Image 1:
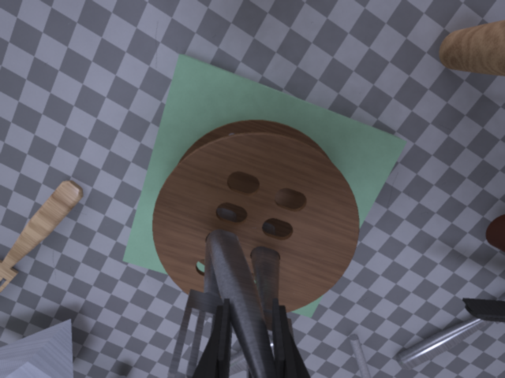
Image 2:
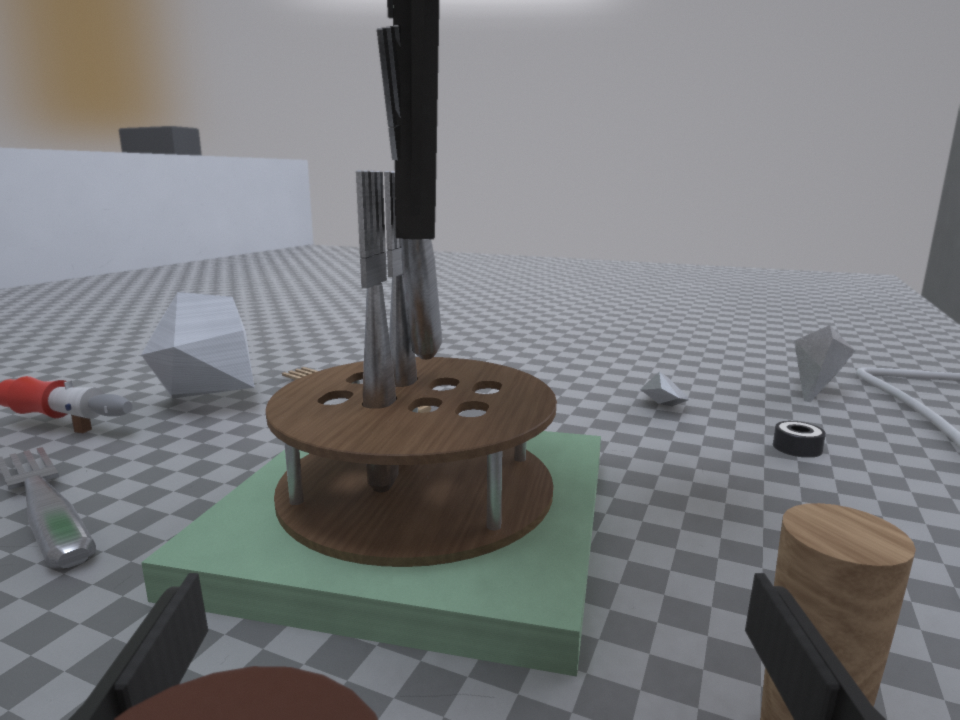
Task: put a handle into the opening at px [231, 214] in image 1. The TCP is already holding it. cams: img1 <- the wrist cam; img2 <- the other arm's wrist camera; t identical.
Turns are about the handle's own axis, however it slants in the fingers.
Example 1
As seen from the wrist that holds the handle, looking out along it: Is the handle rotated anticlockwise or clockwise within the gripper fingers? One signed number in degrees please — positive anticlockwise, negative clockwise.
-28
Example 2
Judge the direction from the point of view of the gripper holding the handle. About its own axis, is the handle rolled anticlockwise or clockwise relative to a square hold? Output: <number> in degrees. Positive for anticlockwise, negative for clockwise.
-28
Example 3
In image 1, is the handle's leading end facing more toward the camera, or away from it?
Away
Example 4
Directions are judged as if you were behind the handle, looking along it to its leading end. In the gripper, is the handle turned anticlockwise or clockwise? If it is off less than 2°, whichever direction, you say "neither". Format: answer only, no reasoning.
Clockwise
